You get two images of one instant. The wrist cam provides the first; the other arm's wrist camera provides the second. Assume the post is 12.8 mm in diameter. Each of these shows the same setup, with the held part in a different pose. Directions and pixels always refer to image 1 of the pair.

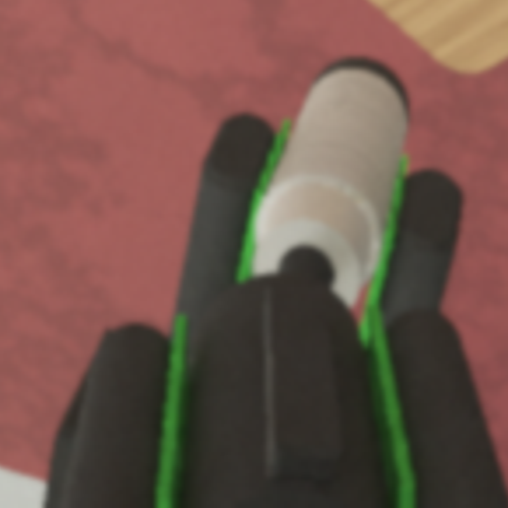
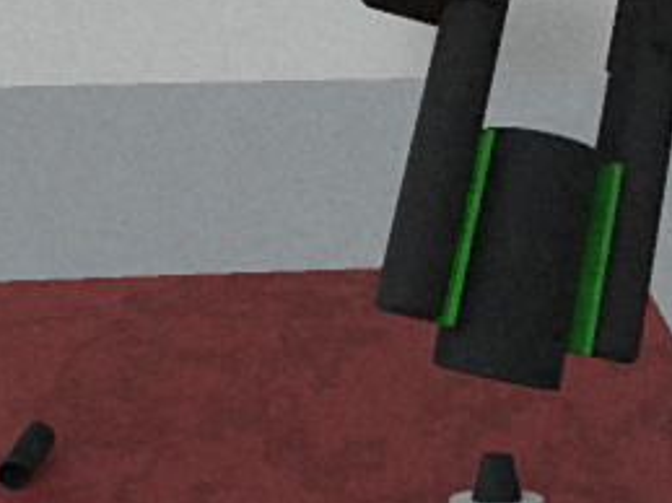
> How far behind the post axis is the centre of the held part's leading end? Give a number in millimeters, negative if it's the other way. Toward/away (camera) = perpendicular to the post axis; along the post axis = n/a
0.7
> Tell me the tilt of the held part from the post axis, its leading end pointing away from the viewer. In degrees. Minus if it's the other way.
4
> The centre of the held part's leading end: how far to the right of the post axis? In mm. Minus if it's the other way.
-0.2
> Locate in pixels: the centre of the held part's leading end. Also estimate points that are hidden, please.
(277, 357)
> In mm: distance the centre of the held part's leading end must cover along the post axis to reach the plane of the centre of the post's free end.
9.3 mm

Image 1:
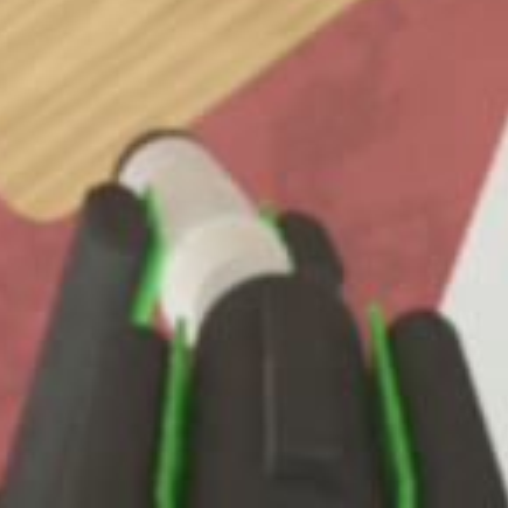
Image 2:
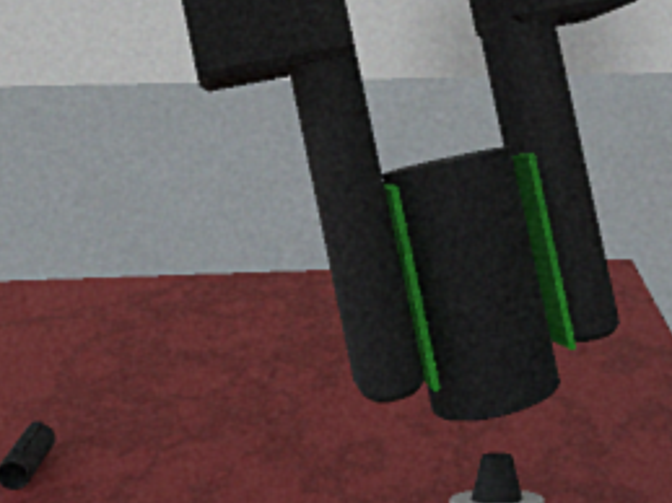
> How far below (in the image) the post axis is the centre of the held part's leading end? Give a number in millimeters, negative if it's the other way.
-0.3
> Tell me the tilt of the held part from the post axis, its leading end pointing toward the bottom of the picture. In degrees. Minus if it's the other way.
-8
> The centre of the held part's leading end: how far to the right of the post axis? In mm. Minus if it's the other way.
0.0
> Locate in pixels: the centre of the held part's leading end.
(277, 357)
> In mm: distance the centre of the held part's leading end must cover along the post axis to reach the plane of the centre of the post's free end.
7.0 mm
